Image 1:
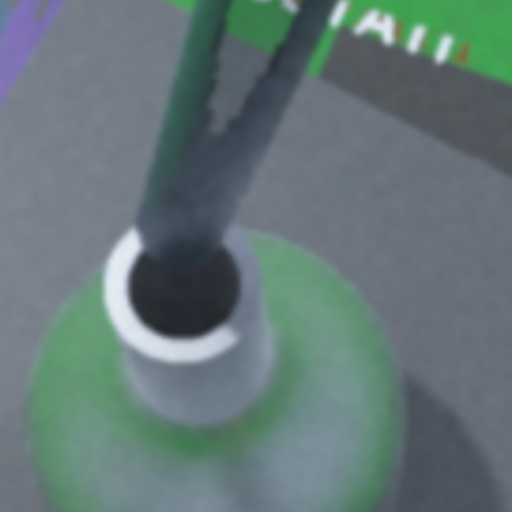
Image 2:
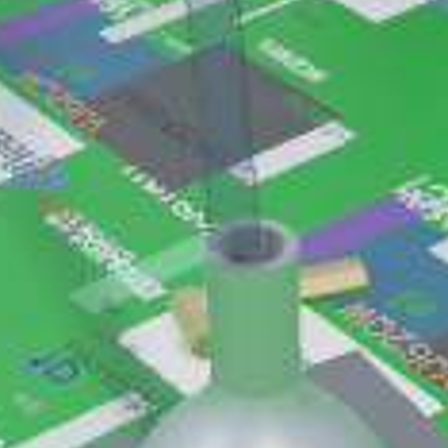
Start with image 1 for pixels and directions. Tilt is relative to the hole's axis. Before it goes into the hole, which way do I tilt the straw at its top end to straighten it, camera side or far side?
Far side

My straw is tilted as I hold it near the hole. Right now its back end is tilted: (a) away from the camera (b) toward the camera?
b

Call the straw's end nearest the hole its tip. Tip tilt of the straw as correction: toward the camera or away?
As correction, the tip should be tilted 10° toward the camera.

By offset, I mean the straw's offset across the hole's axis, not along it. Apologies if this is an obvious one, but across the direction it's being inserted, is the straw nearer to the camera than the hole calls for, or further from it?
further

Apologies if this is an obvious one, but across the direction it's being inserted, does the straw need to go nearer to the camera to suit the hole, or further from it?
nearer

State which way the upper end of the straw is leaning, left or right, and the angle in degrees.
Right, 7 degrees

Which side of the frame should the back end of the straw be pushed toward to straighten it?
Left

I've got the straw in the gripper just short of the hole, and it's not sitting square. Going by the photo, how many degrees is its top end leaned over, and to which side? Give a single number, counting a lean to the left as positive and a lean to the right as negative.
-7°
